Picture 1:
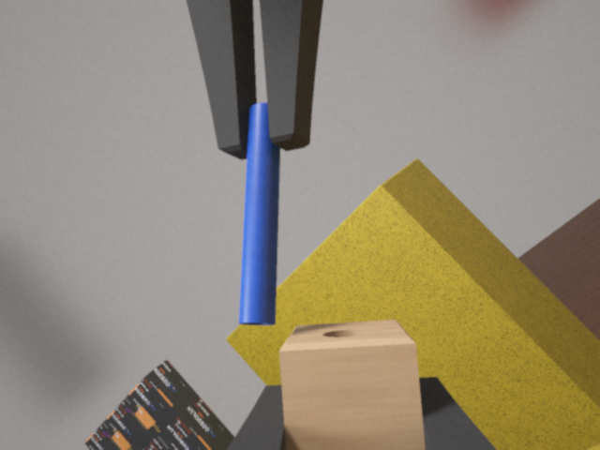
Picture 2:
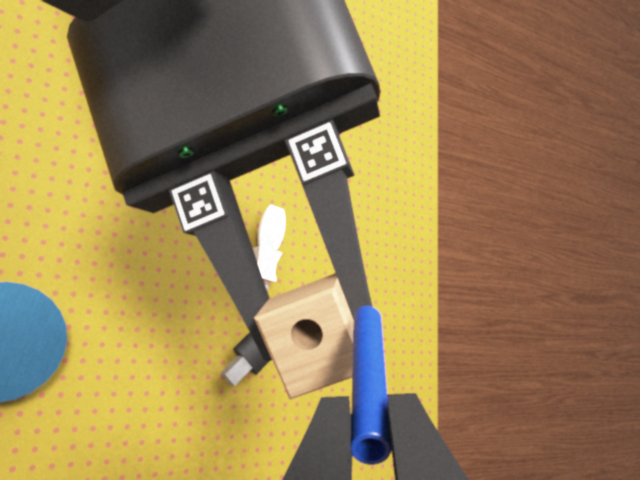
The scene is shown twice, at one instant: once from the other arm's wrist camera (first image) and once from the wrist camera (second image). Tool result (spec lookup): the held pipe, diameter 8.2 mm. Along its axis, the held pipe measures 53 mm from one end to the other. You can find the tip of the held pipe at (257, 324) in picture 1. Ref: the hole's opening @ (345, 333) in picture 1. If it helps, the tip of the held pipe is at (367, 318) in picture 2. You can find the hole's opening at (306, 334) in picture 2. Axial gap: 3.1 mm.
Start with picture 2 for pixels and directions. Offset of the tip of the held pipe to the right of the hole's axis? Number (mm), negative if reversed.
16.8
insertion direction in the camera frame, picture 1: [0.07, 0.99, -0.07]

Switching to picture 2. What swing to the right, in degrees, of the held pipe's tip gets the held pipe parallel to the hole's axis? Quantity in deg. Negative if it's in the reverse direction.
4

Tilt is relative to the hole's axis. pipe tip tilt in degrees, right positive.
-4
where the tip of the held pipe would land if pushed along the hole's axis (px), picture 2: (367, 315)
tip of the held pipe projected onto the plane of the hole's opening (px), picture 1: (258, 337)
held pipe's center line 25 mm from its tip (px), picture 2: (368, 367)

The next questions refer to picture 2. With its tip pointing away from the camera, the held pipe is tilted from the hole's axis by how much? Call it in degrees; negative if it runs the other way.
-13

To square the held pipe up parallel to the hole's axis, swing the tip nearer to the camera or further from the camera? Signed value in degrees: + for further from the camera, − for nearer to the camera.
13

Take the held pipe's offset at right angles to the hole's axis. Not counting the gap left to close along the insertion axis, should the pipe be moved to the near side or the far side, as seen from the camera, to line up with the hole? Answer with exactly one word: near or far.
far
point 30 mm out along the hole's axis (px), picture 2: (292, 371)
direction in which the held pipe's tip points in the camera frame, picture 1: [-0.02, 0.96, -0.28]
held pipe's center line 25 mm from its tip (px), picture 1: (261, 217)

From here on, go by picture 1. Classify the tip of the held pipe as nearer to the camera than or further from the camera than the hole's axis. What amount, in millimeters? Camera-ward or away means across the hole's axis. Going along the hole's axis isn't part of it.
3.0 mm further

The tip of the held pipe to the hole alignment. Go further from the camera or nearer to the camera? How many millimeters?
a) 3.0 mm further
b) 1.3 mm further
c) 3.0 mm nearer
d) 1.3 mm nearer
c

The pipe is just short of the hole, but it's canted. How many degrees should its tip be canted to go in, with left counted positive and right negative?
-5°

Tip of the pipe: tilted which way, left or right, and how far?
5° to the left
